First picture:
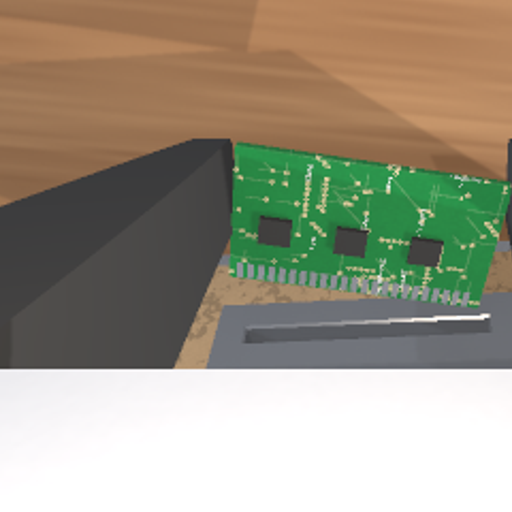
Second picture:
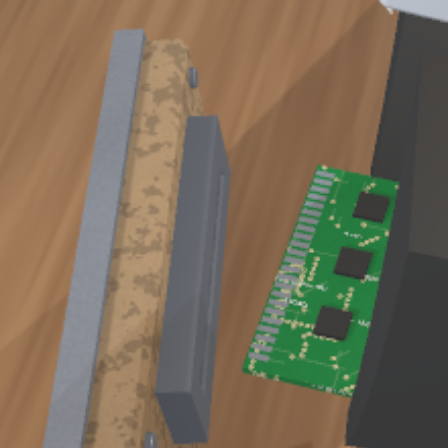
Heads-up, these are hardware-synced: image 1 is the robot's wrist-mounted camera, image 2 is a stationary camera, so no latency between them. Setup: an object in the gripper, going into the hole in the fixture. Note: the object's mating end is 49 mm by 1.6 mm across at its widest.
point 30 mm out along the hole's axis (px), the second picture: (373, 263)
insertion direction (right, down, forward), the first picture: [0.07, 0.77, 0.63]
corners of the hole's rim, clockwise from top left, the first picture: (246, 327), (488, 316), (489, 330), (243, 341)
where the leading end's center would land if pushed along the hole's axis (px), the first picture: (363, 332)
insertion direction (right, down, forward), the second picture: [-1.00, 0.04, 0.05]
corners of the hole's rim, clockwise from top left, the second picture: (220, 162), (223, 175), (204, 391), (200, 380)
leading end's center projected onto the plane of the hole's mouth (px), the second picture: (212, 266)
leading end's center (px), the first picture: (355, 290)
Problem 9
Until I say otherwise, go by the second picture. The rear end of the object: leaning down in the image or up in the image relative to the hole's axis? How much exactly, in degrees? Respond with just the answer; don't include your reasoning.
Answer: 15 degrees down
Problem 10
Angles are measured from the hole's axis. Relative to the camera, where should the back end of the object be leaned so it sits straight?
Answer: Away from the camera
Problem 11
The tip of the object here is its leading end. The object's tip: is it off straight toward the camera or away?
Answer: Away, by 4°.
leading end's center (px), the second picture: (281, 262)
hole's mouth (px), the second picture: (212, 270)
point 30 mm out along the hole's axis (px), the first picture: (346, 224)
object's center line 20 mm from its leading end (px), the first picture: (369, 209)
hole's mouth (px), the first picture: (365, 329)
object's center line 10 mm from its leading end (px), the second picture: (333, 274)
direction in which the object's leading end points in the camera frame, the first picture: [-0.18, 0.83, 0.54]
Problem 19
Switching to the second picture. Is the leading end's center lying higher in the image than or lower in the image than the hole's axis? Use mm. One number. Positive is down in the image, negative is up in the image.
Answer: -1
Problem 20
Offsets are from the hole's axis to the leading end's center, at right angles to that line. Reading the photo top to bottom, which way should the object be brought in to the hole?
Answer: Toward the bottom
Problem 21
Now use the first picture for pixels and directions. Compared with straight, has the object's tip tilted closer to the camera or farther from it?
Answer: Closer to the camera.
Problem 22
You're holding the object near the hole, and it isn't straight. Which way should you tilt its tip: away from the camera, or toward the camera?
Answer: away
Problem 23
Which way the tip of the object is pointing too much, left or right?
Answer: It points too much to the left.
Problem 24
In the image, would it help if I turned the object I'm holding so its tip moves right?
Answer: Yes
